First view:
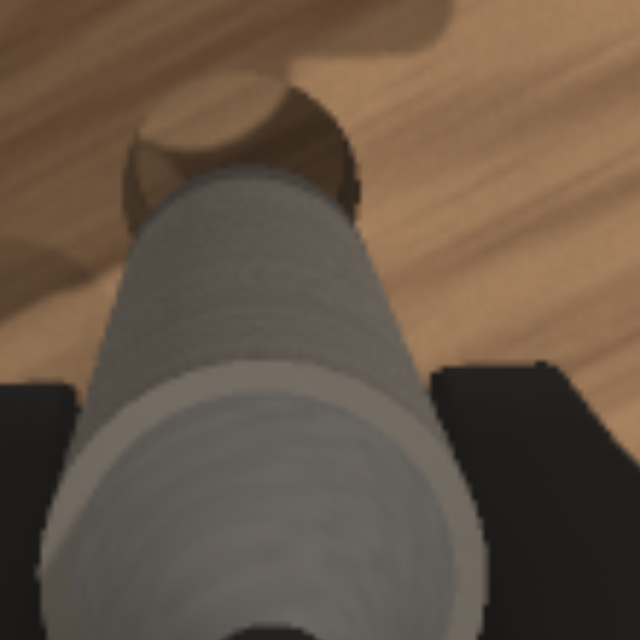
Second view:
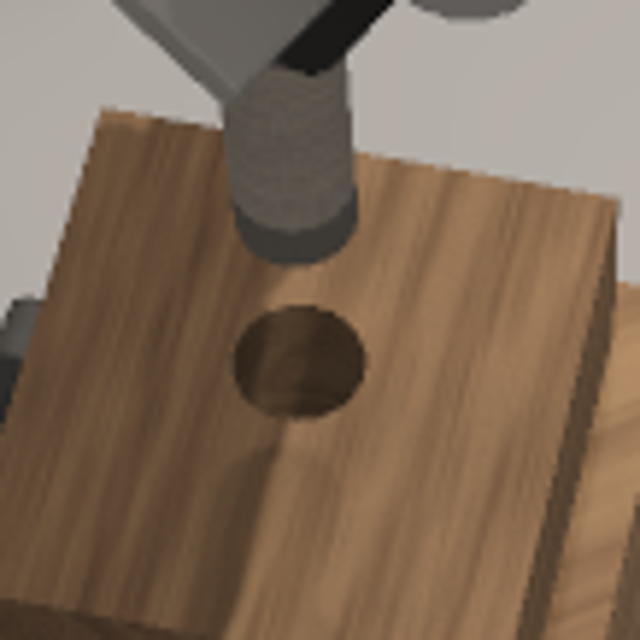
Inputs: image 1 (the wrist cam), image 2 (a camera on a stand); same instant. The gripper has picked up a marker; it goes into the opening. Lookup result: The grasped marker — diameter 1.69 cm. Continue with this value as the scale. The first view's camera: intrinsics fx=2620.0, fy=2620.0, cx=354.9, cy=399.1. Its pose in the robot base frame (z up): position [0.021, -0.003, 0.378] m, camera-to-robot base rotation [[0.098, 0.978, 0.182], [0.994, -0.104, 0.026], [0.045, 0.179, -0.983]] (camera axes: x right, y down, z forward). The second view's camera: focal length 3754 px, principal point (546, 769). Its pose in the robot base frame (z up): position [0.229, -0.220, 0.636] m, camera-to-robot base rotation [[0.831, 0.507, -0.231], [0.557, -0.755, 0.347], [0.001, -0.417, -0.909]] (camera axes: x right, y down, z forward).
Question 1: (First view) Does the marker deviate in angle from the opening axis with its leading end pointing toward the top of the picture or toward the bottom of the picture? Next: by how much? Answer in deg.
0°

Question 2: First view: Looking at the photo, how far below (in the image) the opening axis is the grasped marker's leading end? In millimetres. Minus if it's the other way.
2

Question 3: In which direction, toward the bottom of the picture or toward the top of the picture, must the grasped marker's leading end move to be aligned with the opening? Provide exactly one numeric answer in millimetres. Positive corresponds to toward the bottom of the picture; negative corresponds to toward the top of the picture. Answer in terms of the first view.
-2

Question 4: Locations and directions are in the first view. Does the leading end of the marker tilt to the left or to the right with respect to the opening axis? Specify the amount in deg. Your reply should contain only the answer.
0°
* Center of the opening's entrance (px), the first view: (241, 192)
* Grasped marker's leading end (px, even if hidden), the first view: (248, 288)
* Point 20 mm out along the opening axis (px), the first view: (241, 219)
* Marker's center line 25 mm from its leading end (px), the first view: (251, 347)
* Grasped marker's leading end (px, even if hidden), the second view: (297, 218)
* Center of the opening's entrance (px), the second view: (298, 362)
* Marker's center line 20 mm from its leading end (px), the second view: (288, 134)
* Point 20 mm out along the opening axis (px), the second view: (290, 289)
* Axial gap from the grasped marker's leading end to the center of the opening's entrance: 40 mm
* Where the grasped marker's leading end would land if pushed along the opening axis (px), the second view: (313, 370)
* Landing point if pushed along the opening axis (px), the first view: (246, 222)

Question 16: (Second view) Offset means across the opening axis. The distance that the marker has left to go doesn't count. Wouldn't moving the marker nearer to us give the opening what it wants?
No
